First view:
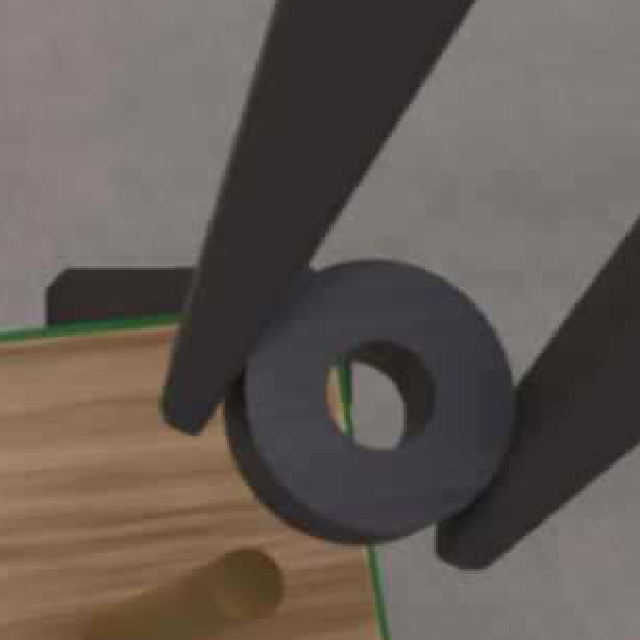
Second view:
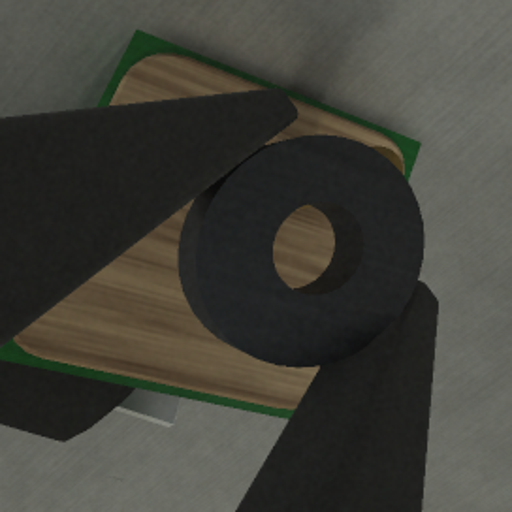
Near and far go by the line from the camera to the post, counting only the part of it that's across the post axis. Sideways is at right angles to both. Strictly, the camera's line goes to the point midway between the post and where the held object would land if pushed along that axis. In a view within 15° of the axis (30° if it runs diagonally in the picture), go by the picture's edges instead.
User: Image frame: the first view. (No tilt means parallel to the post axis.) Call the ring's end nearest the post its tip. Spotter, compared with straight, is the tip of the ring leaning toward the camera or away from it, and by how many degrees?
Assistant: Away from the camera, 3°
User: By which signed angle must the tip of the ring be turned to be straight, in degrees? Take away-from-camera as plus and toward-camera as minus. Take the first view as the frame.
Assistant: -3°
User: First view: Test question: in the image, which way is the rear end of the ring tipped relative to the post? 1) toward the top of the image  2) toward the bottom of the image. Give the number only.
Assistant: 1
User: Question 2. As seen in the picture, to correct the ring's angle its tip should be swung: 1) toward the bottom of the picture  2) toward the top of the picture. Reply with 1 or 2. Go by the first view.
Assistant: 2
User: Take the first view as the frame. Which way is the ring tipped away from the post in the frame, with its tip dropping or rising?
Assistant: dropping
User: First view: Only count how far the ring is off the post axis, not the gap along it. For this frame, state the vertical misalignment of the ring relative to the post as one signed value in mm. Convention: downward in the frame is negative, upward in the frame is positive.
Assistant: +9 mm
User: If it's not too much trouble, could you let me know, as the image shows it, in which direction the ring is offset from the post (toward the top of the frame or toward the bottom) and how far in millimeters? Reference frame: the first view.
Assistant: Toward the top of the frame, 9 mm
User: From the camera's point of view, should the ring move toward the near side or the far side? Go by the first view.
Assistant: Toward the near side.
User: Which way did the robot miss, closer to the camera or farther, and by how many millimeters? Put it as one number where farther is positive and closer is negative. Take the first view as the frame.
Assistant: +12 mm
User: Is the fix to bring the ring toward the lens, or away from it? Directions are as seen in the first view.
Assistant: Toward the lens, 12 mm.
